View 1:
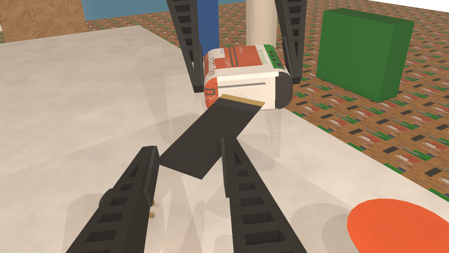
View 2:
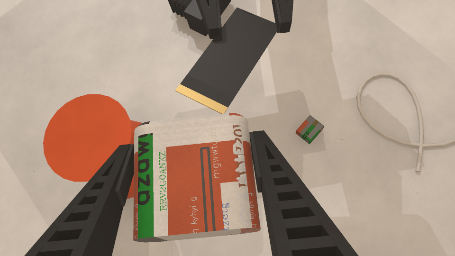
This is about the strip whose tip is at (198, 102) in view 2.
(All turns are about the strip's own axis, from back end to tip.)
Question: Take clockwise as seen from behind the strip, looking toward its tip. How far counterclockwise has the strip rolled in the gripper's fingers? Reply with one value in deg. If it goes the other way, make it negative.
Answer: 2
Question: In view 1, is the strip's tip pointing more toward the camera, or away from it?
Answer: Away
